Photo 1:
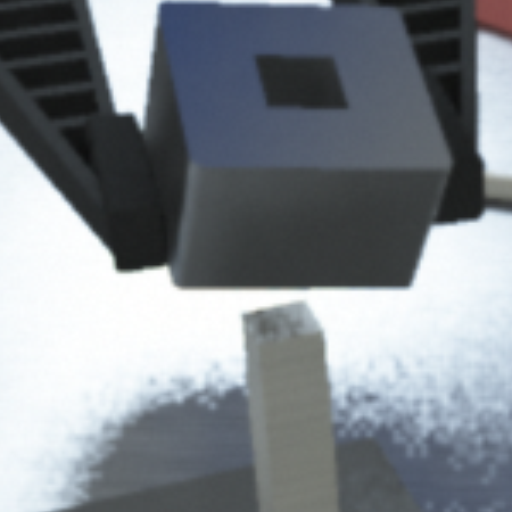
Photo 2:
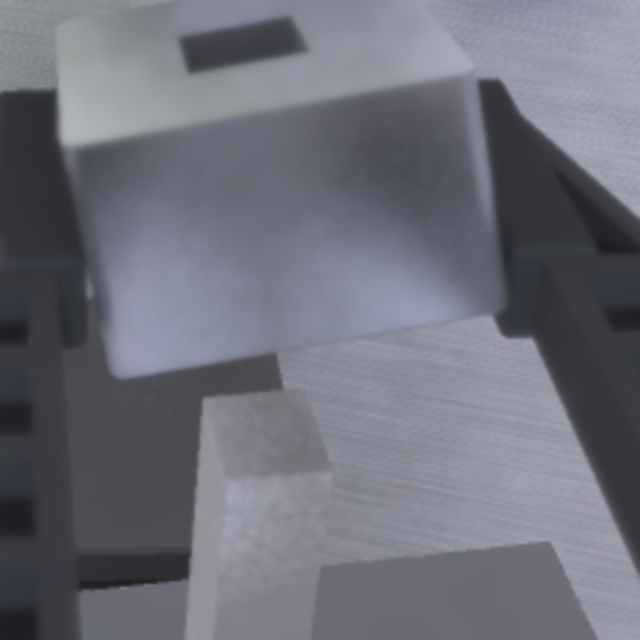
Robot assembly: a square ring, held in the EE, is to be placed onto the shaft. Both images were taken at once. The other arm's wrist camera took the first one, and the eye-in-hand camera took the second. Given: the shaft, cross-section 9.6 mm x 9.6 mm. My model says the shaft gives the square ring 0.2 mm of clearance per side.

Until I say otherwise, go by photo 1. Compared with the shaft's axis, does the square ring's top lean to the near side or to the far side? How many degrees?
Near side, 16 degrees
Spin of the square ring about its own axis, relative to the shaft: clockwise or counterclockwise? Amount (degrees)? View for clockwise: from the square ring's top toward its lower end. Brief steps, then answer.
Across its lower end, its midline runs from (154, 206) to (389, 207)
Matched to the shaft, that would run from (156, 214) to (386, 199)
So it's rolled about 6° clockwise
Answer: Clockwise, 6 degrees
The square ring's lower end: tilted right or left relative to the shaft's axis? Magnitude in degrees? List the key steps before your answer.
Lower end at (273, 207)
10 mm back along its center line: (287, 146)
If it were straight, that would be at (267, 135)
The difference has a component of 18.2 px right
At about 7.96 px/mm, that's 18.2 / 7.96 = 2.3 mm
Its top leans asin(2.3 / 10) = 13° that way, so its lower end points left
Answer: Left, 13 degrees
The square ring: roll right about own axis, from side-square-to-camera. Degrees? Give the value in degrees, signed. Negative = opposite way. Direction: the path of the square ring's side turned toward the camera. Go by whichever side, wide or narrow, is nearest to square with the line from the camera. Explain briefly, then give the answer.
Across its lower end, its midline runs from (154, 206) to (389, 207)
Square to the camera, that would run from (155, 180) to (392, 233)
So it's rolled about 18° right
Answer: 18
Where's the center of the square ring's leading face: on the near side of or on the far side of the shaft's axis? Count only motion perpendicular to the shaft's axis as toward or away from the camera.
Near side
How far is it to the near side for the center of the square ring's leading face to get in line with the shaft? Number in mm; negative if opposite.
-3.0
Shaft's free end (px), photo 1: (282, 320)
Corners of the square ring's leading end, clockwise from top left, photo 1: (138, 126), (365, 130), (416, 292), (170, 293)
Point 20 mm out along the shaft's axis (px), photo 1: (270, 187)
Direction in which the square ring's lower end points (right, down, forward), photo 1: [-0.15, 0.62, 0.77]
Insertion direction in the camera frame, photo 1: [0.09, 0.80, 0.59]
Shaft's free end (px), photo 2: (266, 433)
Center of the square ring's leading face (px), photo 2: (279, 258)
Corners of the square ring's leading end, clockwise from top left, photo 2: (95, 215), (416, 156), (513, 313), (110, 383)
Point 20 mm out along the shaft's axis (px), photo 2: (284, 270)
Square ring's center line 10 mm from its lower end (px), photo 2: (260, 152)
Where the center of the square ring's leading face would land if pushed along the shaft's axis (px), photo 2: (264, 407)
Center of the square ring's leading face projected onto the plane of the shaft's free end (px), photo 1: (284, 331)
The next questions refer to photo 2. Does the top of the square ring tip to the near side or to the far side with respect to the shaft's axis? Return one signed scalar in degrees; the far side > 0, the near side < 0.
14
